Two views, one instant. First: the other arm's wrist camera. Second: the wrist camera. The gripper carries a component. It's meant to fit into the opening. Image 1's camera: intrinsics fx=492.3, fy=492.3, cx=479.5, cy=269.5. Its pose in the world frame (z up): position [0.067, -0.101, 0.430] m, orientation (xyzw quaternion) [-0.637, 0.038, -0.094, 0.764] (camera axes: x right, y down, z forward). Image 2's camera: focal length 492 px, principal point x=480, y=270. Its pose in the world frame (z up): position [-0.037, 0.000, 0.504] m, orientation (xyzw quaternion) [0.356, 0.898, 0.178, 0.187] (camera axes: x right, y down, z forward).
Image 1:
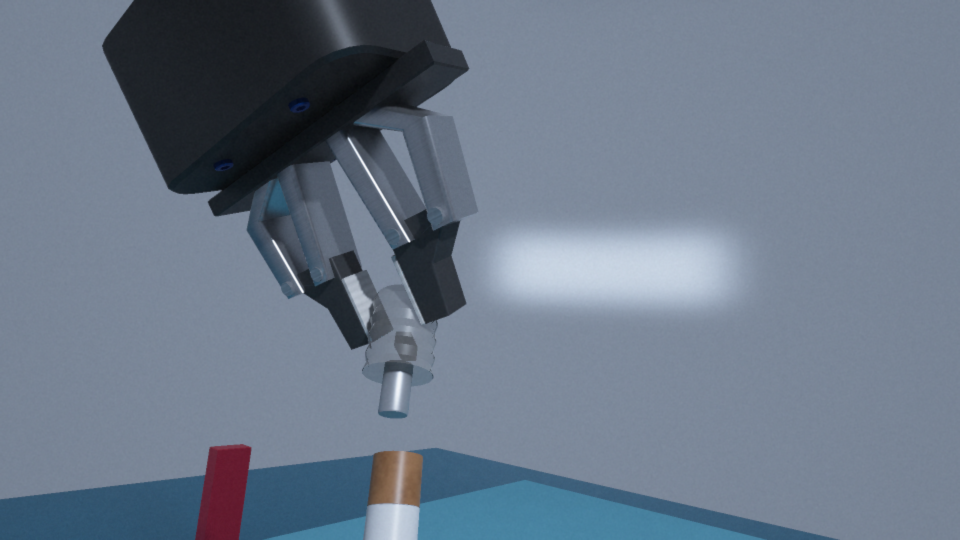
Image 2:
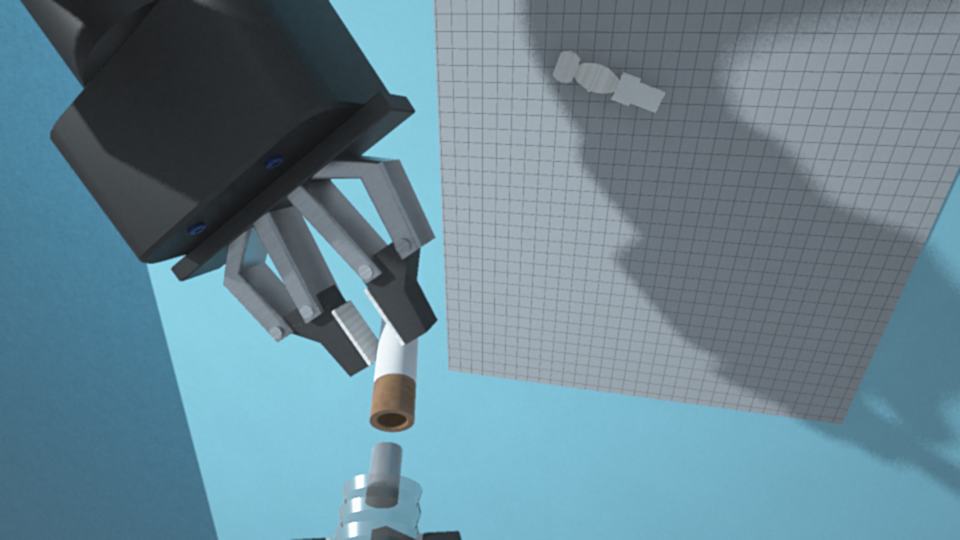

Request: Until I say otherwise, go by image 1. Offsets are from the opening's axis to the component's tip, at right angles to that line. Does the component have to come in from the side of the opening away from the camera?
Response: No
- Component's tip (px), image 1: x=392, y=414
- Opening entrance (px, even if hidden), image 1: x=398, y=456
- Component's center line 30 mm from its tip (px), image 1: x=405, y=316
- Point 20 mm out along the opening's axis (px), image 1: x=405, y=384
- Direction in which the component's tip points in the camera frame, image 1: [-0.03, 0.85, -0.52]
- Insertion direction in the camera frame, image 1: [-0.01, 0.84, -0.54]
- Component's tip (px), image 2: x=387, y=448
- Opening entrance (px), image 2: x=392, y=421
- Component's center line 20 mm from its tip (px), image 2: x=378, y=526
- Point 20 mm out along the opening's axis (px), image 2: x=386, y=489
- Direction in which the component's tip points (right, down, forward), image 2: [-0.03, -0.69, 0.72]
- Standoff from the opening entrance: 10.3 mm
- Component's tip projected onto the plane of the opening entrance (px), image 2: x=390, y=415
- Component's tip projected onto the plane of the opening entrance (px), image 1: x=388, y=453
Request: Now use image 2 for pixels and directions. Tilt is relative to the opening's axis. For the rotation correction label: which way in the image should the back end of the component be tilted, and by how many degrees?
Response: Right, 2°
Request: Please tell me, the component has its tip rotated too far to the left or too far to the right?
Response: Too far to the right.
